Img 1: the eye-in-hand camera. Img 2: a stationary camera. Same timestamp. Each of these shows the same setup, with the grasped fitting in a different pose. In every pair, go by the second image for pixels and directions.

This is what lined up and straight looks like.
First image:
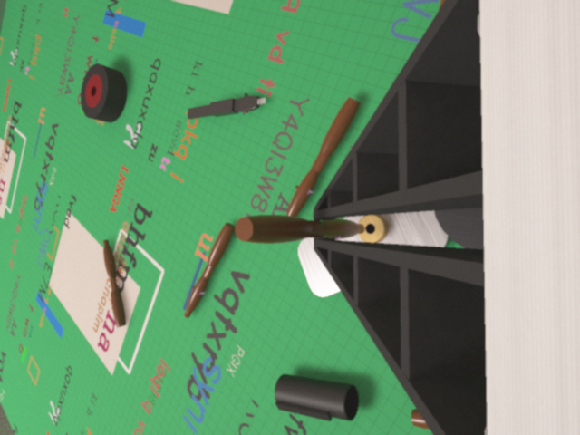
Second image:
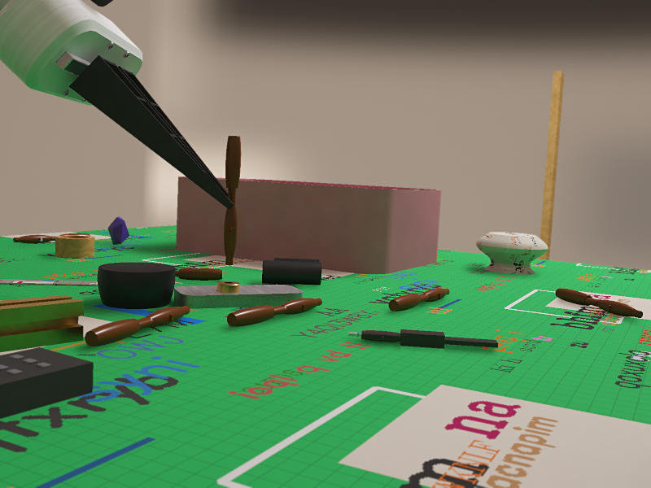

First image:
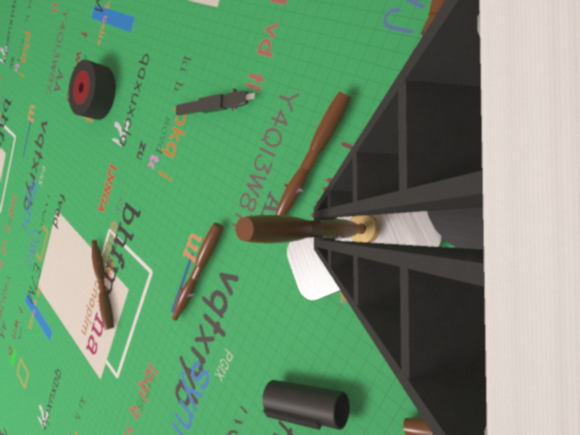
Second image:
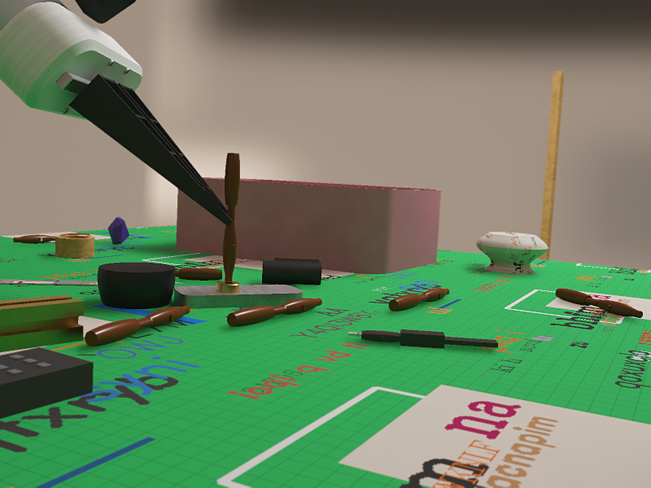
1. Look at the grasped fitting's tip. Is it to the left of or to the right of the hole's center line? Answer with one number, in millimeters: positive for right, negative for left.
-0.1

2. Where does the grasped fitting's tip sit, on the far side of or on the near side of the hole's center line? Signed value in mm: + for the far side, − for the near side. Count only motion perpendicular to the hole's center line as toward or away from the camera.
0.0
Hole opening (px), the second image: [228, 282]

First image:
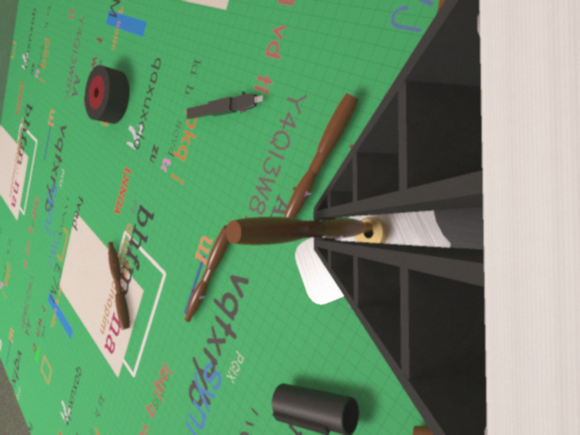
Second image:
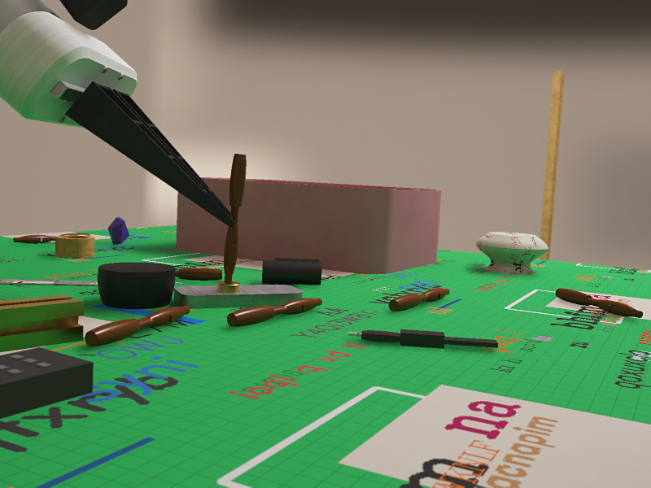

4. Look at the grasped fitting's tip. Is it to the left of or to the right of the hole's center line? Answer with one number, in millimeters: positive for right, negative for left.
-0.4

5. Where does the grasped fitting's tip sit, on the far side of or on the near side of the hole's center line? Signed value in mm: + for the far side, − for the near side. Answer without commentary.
-3.0
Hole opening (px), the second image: [228, 282]
